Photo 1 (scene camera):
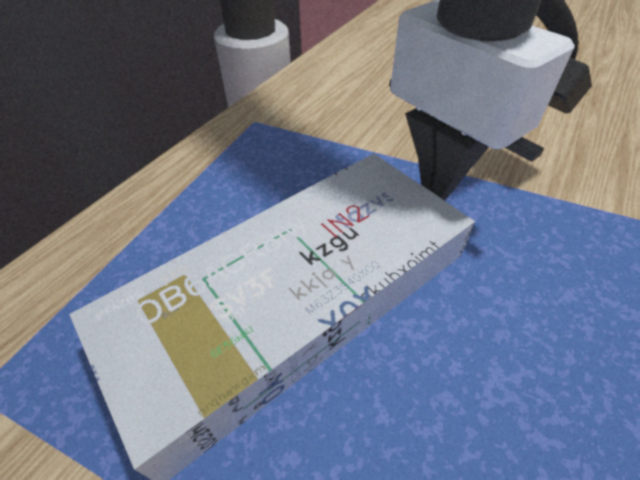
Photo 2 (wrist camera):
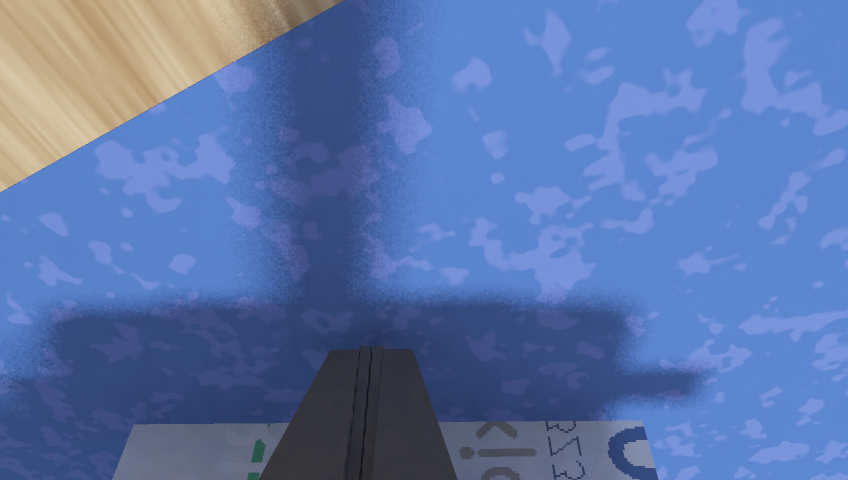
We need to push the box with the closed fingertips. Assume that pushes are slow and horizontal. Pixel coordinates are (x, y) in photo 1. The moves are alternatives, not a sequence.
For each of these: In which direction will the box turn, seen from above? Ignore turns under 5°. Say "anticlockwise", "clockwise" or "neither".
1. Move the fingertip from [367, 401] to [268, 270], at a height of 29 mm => clockwise
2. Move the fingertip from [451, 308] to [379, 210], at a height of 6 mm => anticlockwise
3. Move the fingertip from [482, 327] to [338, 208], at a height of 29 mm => anticlockwise
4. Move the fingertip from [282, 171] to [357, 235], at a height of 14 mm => clockwise
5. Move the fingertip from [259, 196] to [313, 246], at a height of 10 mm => clockwise
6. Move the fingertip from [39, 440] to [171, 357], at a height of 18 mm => neither
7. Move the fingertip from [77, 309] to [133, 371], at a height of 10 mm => anticlockwise
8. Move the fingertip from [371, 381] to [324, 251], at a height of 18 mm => anticlockwise
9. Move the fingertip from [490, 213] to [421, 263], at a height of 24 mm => clockwise
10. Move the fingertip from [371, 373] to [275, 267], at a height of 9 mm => neither
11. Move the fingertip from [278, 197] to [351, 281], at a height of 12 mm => clockwise
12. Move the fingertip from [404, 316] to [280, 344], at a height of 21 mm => clockwise
